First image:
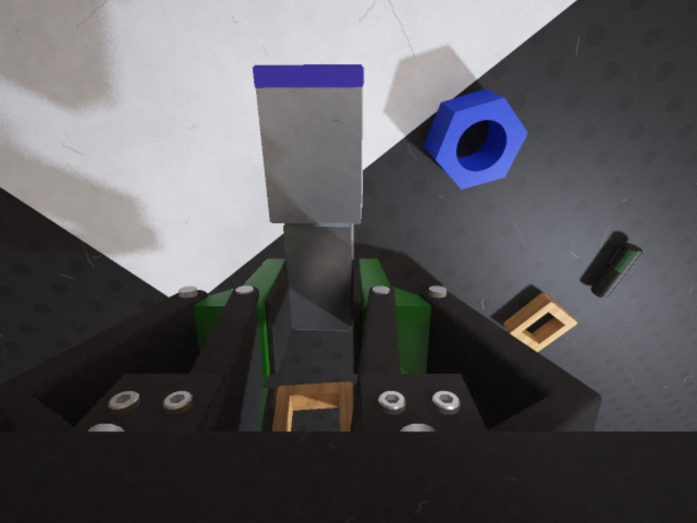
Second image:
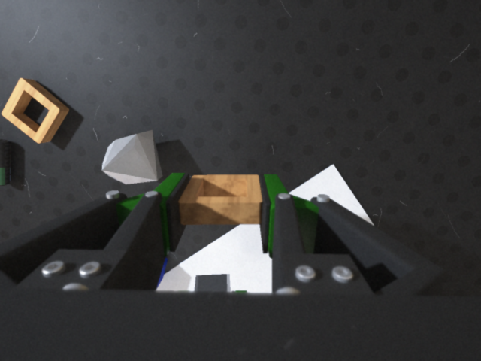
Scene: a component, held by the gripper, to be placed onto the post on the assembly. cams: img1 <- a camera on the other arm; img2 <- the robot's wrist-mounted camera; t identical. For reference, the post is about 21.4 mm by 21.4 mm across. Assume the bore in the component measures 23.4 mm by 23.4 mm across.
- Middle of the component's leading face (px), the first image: (313, 415)
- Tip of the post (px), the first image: (324, 316)
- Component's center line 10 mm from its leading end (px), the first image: (315, 429)
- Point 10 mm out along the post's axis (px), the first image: (325, 337)
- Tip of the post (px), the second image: (212, 285)
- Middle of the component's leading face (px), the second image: (223, 206)
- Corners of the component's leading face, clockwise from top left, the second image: (194, 192), (257, 192), (262, 224), (179, 225)
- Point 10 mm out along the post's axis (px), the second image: (212, 272)
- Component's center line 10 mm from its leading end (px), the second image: (223, 188)
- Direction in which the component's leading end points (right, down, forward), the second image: [0.01, 0.94, 0.35]
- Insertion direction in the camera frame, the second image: [-0.02, 0.91, 0.41]
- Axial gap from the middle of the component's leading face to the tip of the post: 5.33 cm
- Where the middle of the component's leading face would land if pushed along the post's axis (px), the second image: (224, 285)
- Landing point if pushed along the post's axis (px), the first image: (307, 317)
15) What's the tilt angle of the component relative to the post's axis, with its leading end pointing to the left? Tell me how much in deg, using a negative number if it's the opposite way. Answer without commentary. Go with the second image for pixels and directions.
-1.7
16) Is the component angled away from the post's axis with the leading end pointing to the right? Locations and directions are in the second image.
Yes
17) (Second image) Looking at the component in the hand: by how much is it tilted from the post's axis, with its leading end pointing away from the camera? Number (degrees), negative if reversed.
-4.1
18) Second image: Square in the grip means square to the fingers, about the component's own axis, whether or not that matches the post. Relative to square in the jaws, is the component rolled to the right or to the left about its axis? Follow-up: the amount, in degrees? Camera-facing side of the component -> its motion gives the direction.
0.0°
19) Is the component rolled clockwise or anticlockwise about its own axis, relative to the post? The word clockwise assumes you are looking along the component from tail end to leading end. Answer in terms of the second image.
Clockwise
